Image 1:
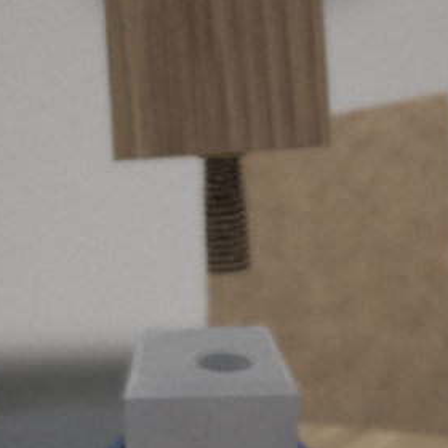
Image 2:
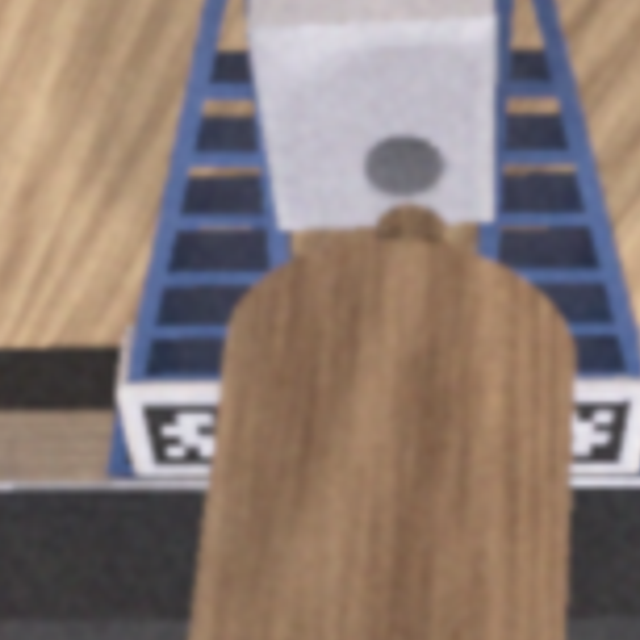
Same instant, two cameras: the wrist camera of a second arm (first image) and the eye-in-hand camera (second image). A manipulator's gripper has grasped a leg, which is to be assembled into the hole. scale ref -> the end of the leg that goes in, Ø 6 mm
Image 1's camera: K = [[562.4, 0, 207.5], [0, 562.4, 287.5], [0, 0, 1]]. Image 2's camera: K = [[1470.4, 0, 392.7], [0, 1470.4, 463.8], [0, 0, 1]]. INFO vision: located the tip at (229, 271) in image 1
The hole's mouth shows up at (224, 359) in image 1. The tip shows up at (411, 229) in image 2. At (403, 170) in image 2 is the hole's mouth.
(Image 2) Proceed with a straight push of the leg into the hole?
Not yet. Tilt the leg's back end 4° right, pivoting on its tip. Move the leg 1 mm left and 3 mm to the far side. Then slide it straight in.
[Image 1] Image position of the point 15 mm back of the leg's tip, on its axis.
(221, 147)
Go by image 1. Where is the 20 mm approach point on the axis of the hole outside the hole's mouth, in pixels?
(226, 194)
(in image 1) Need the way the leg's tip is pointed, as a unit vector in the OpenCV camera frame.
[0.07, 0.97, 0.22]
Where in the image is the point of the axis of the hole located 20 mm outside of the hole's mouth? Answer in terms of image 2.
(405, 350)
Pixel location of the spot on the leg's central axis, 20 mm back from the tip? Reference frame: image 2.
(394, 427)
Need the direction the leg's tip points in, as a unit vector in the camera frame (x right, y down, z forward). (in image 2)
[0.07, -0.80, 0.60]
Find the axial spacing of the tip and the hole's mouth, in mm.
10
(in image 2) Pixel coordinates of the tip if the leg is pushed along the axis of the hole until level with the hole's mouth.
(410, 140)
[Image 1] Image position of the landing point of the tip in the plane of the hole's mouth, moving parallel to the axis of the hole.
(228, 350)
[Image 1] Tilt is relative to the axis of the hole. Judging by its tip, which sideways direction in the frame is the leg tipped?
Right
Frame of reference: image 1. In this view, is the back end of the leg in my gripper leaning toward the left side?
Yes
